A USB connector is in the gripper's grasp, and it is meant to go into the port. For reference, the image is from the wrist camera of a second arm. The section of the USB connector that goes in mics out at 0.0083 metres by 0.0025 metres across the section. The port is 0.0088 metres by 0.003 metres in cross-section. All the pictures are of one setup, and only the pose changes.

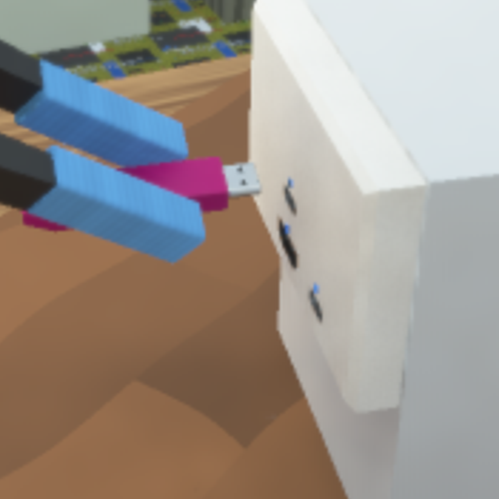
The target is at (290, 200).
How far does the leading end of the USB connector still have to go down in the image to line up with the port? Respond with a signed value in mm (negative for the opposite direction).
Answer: 5
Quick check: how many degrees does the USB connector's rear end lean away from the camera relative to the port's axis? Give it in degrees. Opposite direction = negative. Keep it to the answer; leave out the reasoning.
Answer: 2.8
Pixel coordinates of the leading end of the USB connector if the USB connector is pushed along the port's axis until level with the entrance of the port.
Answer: (290, 174)

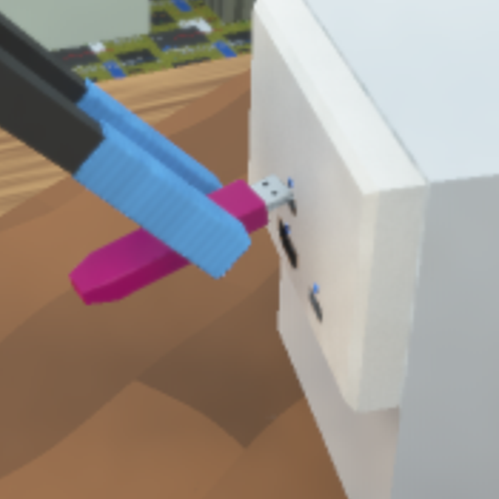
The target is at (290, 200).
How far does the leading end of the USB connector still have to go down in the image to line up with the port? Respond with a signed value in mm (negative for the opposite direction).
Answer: 3
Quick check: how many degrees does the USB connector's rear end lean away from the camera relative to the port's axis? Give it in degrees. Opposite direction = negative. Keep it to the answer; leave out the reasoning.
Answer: -7.4
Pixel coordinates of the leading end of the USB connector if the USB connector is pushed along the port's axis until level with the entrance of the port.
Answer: (290, 185)
